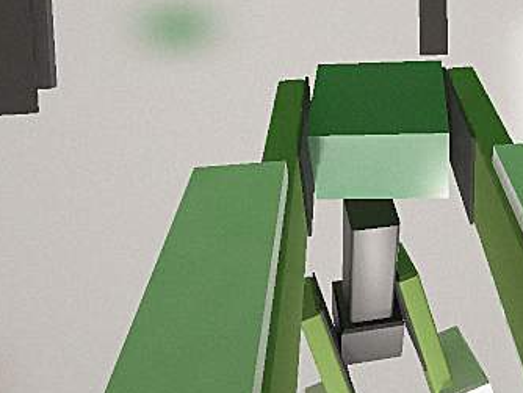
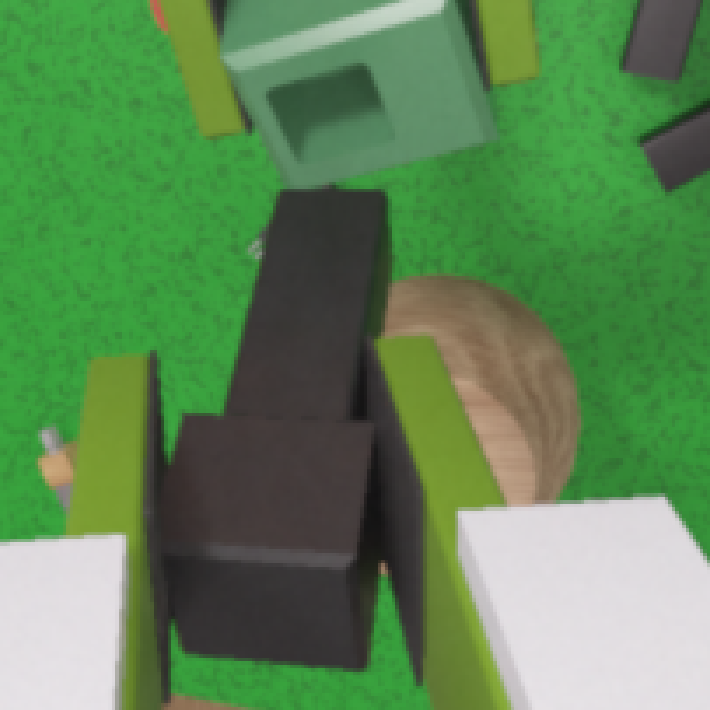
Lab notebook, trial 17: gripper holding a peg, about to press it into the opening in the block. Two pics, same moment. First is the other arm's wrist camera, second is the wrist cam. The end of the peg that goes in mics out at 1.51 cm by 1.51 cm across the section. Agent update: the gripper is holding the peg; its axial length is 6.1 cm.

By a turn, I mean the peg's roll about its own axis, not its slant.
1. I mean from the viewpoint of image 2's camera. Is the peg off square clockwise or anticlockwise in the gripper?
Anticlockwise
